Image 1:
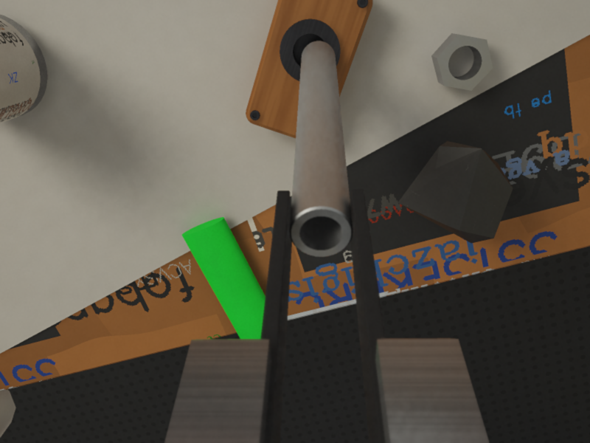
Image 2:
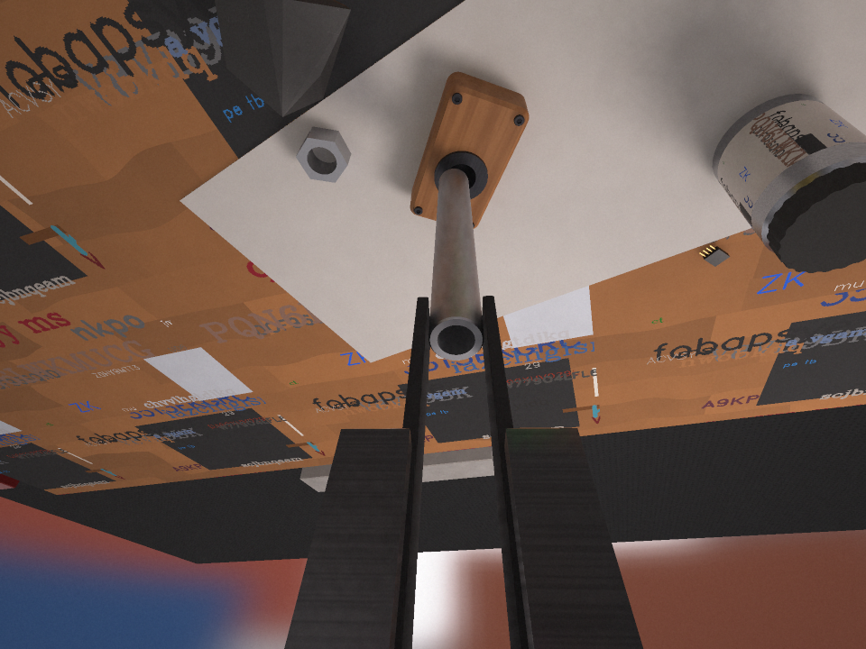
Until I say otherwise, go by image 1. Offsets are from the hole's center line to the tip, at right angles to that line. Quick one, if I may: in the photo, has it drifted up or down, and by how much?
Down, 2 mm

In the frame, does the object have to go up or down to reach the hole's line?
It has to go up in the frame.

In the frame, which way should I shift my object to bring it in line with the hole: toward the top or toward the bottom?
top

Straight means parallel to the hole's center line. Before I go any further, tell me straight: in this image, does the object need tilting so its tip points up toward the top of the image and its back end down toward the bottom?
No

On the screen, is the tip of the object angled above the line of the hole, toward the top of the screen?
Yes

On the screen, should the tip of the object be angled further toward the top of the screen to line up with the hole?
No

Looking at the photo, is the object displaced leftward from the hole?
No
